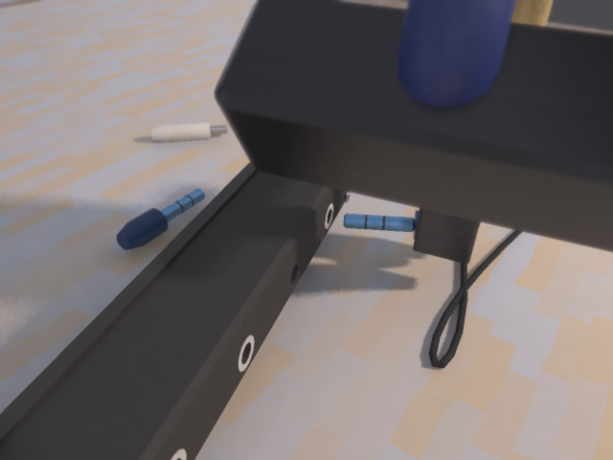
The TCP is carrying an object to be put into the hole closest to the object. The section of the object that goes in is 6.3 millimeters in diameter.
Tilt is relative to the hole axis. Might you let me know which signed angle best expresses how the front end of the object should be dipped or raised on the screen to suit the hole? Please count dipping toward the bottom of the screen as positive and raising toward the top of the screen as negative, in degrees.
-8°
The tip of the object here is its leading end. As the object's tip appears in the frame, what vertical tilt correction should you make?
Tip tilted up
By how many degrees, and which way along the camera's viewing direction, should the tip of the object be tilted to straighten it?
9° away from the camera
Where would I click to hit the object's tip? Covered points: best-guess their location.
(343, 220)
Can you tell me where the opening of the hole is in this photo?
(329, 216)
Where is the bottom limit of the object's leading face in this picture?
(343, 225)
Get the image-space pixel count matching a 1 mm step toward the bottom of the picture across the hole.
2.3
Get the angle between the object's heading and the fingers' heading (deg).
87°
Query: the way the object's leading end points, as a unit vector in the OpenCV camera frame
[-0.99, -0.06, 0.12]
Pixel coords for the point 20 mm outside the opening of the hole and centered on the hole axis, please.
(374, 225)
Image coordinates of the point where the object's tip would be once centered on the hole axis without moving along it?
(343, 219)
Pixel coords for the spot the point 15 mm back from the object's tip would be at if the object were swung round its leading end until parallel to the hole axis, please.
(377, 227)
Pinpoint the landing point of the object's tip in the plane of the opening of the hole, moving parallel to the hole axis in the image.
(329, 217)
